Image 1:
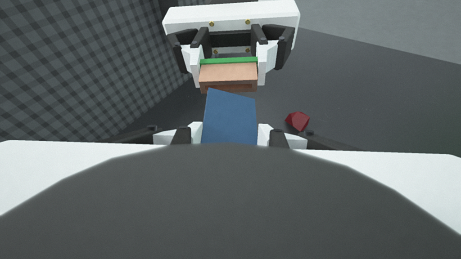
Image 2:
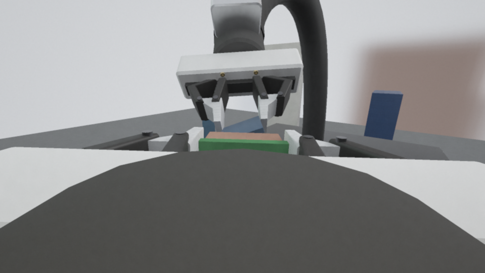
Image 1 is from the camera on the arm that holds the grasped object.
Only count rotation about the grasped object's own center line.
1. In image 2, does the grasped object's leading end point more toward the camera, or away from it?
toward
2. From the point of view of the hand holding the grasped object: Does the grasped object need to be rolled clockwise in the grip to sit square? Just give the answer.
no
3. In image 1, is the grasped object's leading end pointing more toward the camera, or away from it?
away
